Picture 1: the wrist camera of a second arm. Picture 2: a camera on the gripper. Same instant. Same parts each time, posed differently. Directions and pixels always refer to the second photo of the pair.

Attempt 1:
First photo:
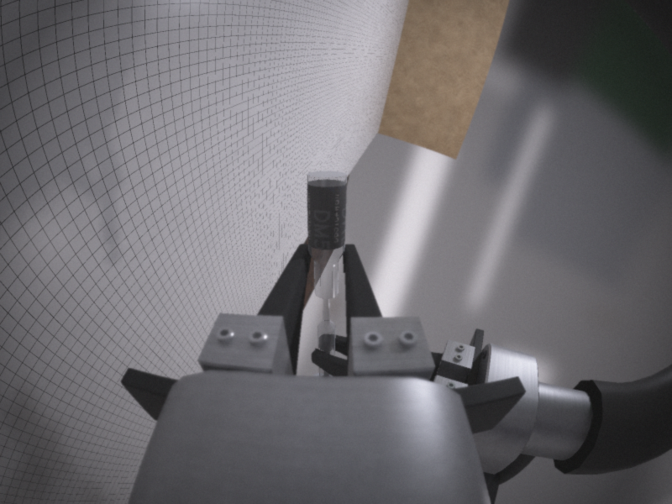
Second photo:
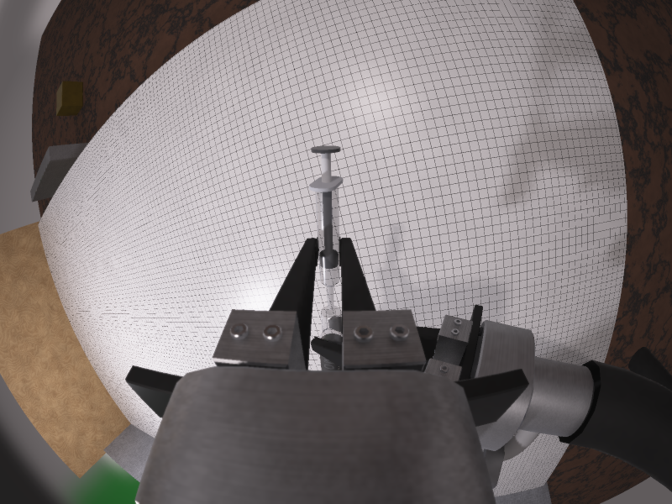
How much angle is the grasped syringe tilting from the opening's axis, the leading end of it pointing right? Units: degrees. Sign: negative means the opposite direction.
0
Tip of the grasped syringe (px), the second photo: [330, 308]
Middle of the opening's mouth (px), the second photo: [331, 311]
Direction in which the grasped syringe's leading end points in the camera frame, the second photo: [0.02, 0.86, 0.51]
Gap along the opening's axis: 2.9 mm

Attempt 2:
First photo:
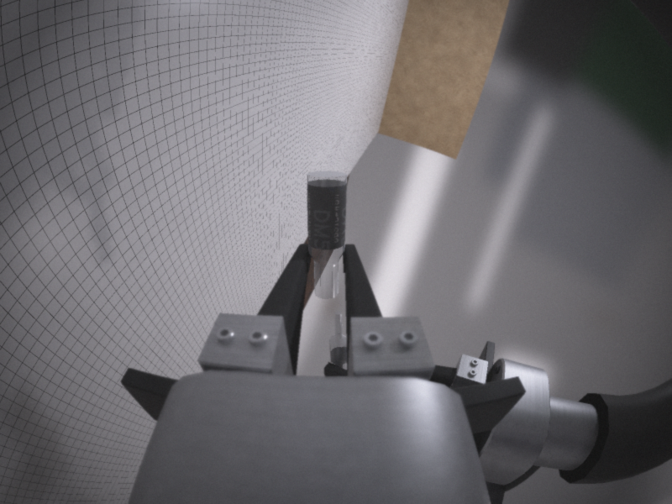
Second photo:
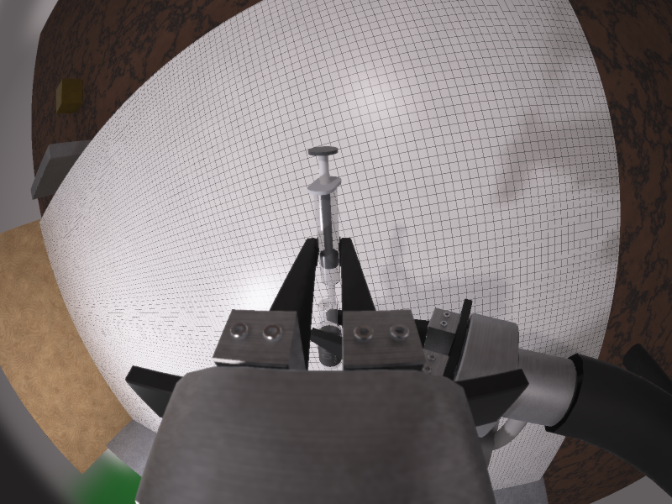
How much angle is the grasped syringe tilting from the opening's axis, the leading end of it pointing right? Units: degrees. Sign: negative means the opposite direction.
1
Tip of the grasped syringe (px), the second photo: [332, 305]
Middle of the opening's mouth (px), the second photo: [327, 304]
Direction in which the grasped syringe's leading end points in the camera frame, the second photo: [0.04, 0.83, 0.55]
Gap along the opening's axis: 7.0 mm

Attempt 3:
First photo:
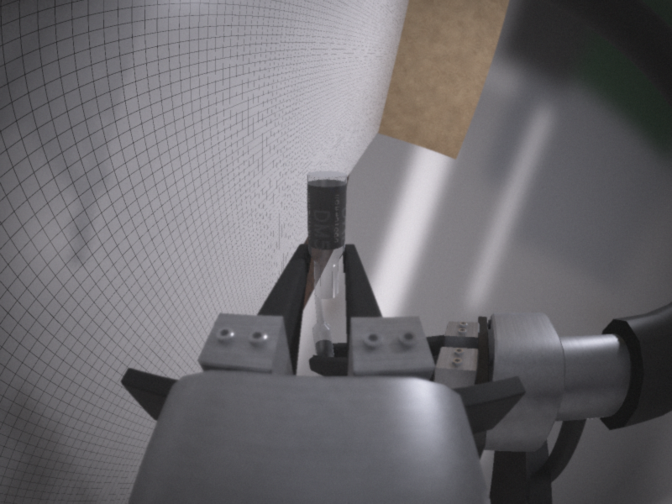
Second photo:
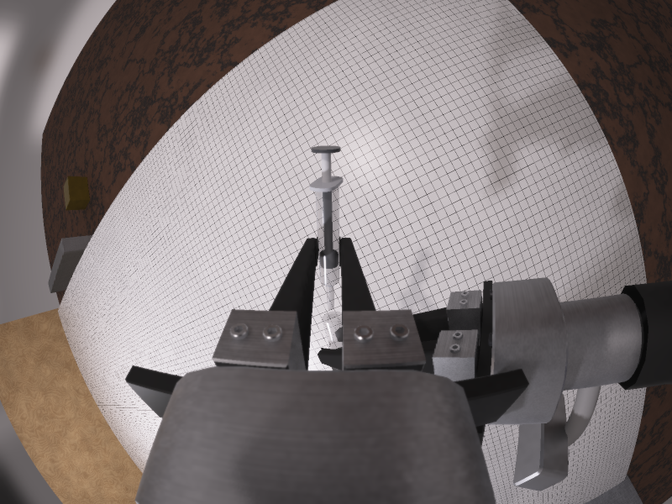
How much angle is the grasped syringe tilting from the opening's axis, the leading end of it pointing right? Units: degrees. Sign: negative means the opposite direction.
-10
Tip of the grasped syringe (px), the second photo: [330, 308]
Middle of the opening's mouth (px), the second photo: [331, 316]
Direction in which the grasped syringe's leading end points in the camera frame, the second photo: [0.01, 0.86, 0.51]
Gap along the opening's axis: 2.3 mm

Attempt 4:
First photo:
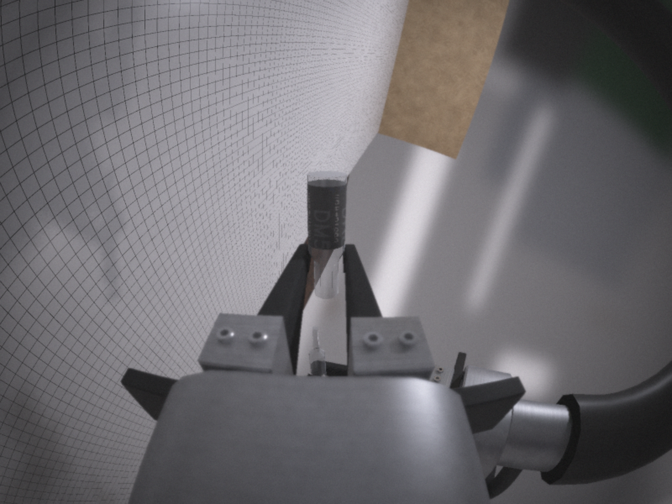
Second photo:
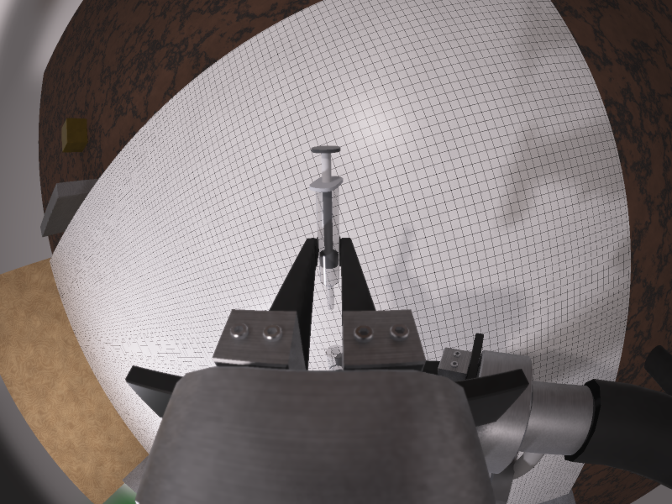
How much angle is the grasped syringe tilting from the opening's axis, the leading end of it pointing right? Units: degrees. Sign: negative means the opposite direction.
-4
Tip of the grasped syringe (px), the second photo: [330, 308]
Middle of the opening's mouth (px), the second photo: [335, 351]
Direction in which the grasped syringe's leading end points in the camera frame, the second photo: [0.01, 0.86, 0.51]
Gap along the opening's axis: 27.9 mm
